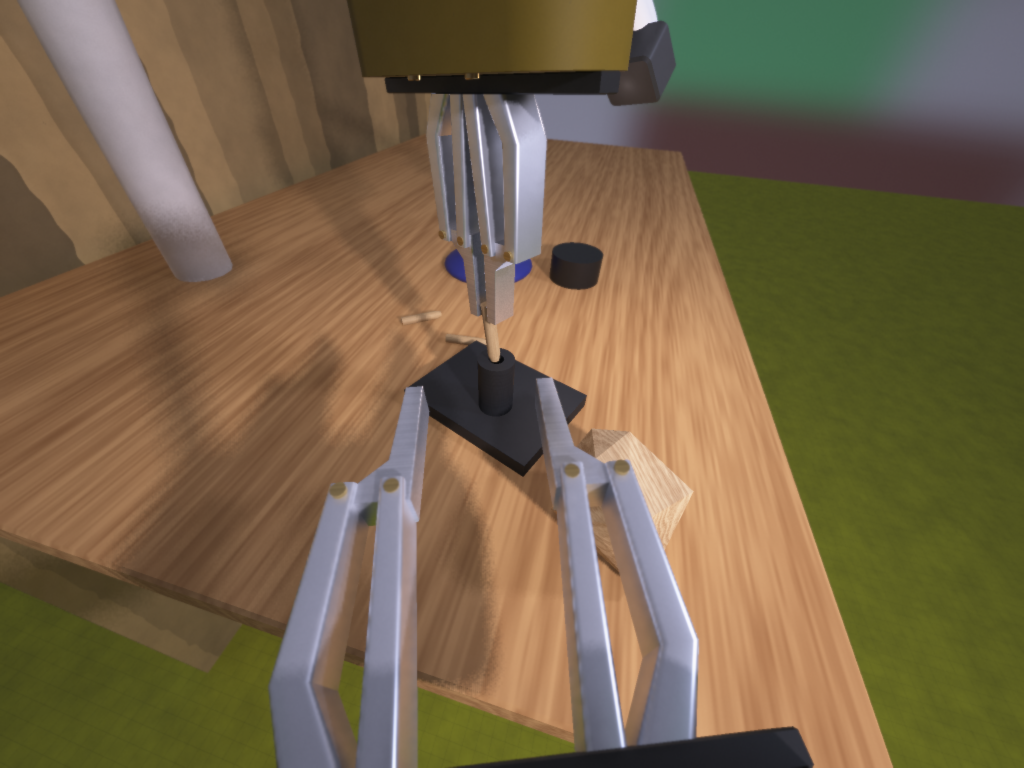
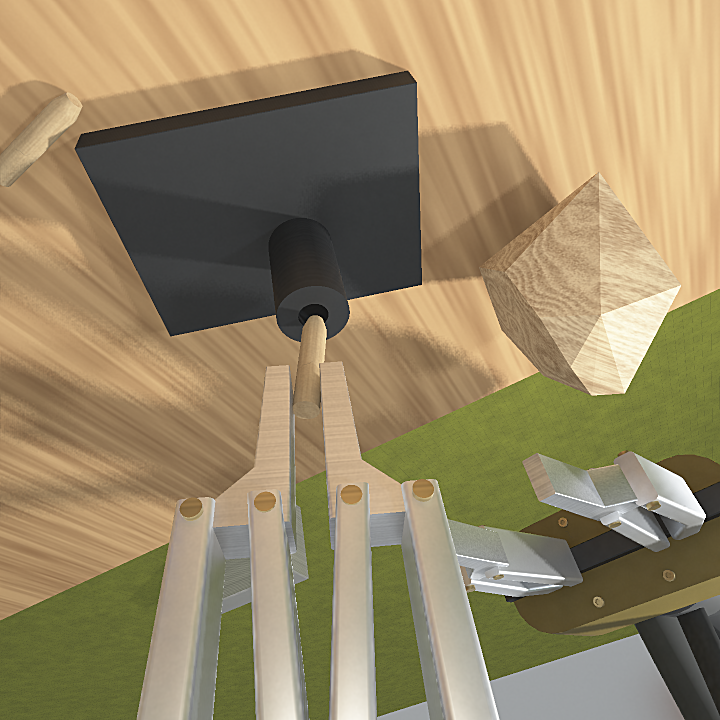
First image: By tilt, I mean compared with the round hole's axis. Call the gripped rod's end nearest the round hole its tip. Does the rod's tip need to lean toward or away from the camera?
It needs to lean away from the camera.
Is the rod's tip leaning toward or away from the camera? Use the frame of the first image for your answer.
It's leaning toward the camera.
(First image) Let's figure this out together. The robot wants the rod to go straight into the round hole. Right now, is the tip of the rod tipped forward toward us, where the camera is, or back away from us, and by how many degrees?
Forward toward us, 8 degrees.
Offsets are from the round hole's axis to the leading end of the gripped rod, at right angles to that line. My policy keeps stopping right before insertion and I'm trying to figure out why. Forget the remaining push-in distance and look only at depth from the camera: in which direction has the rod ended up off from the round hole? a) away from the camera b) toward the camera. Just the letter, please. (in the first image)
b
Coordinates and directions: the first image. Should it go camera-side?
No.
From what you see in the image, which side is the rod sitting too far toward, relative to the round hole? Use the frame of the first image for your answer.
The left
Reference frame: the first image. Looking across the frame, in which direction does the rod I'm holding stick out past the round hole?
To the left.
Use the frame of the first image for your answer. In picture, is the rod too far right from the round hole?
No
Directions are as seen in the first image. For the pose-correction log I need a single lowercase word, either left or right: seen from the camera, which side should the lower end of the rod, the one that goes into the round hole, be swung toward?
left
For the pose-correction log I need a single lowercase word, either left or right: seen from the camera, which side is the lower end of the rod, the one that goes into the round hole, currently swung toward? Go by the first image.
right
